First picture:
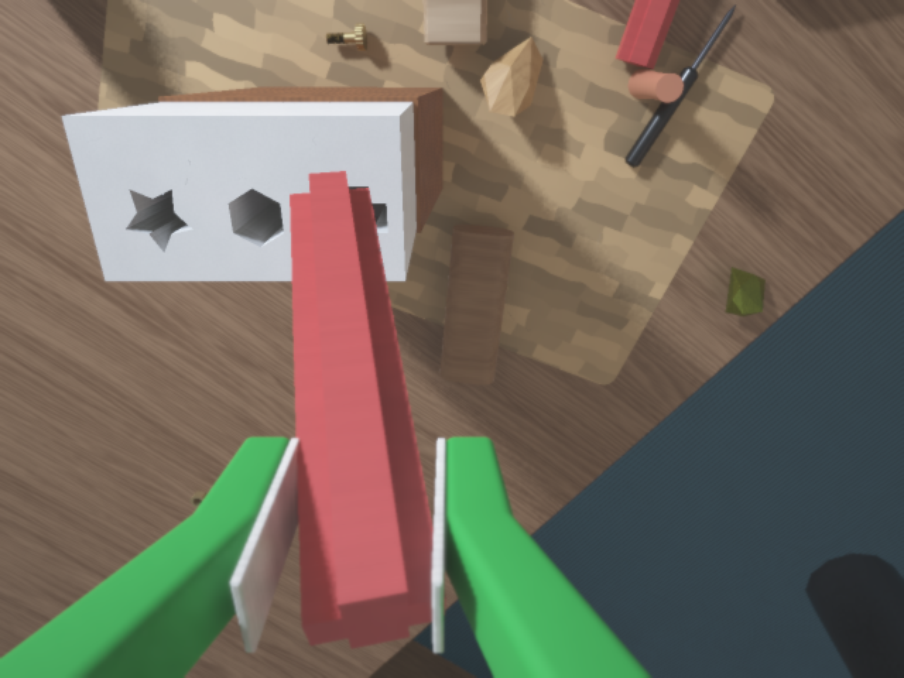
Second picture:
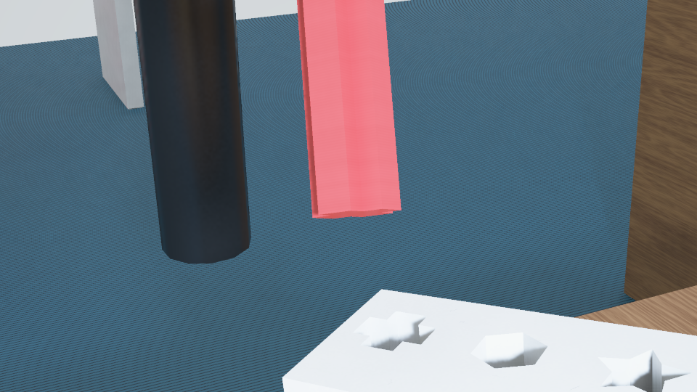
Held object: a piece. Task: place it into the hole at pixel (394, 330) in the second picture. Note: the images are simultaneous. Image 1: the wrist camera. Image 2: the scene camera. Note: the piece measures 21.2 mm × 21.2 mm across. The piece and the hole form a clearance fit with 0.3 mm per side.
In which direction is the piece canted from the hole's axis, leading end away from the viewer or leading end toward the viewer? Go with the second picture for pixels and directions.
toward

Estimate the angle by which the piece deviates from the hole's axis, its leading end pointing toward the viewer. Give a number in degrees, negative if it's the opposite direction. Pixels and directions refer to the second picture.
25

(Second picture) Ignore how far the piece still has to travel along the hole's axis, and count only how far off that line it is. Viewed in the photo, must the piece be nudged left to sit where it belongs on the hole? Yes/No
No

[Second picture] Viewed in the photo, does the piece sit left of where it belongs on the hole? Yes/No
Yes

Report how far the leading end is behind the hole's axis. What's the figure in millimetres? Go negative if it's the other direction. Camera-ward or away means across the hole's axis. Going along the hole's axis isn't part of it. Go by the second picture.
-11.2
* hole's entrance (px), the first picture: x=355, y=218
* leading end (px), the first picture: x=331, y=206
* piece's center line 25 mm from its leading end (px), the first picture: x=338, y=264
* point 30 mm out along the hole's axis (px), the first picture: x=341, y=242
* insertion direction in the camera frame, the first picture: [0.00, -0.43, 0.91]
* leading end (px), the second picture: x=356, y=213
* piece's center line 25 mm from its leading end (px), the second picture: x=349, y=119
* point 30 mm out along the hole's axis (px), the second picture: x=384, y=233
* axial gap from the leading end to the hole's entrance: 40.7 mm
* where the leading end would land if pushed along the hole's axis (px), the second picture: x=371, y=351
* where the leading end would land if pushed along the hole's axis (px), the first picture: x=354, y=179

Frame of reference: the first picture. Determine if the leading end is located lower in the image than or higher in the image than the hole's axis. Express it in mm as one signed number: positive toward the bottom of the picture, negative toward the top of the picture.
-13.2

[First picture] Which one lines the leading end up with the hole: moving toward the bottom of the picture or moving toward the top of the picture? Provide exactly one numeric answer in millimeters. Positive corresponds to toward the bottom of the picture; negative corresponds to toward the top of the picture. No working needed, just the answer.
13.2
